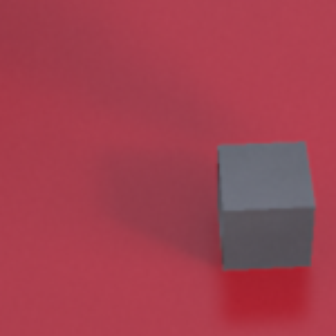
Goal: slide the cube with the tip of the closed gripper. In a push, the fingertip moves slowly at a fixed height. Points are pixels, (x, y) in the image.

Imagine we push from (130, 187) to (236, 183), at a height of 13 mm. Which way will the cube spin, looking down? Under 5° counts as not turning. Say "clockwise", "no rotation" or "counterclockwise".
clockwise
